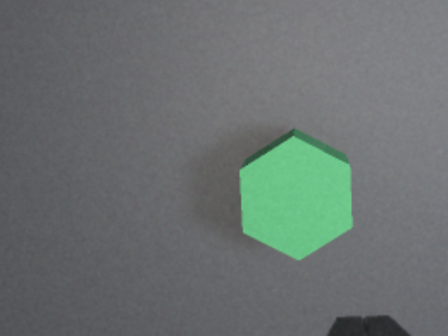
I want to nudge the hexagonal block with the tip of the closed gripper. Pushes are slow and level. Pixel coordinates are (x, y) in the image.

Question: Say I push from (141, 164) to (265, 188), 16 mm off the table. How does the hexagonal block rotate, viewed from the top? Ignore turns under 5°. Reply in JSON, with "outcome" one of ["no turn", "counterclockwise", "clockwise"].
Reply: {"outcome": "no turn"}
